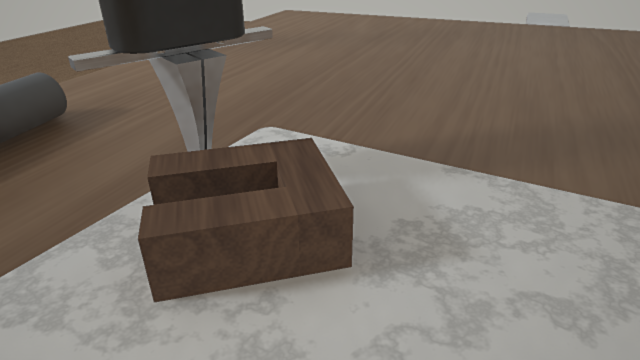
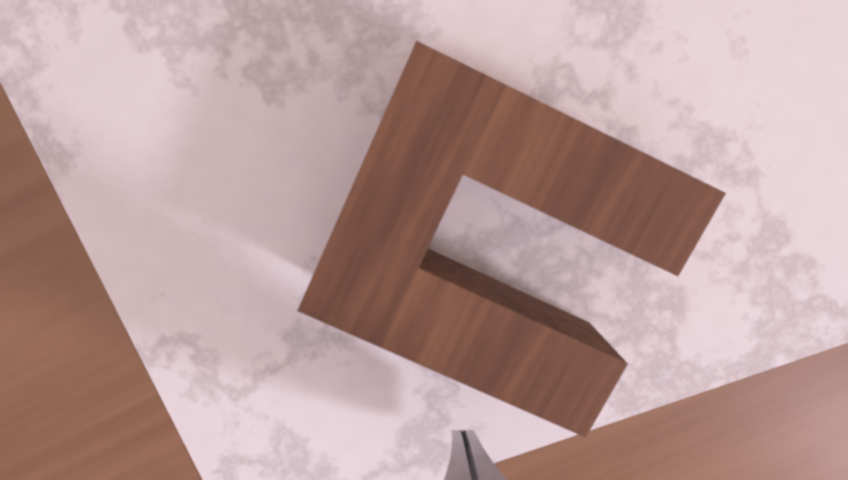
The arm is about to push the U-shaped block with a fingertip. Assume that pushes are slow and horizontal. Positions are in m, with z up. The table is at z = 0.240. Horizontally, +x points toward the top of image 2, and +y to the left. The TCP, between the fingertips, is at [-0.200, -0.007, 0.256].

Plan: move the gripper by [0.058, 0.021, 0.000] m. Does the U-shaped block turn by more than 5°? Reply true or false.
true

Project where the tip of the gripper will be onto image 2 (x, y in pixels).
[395, 277]
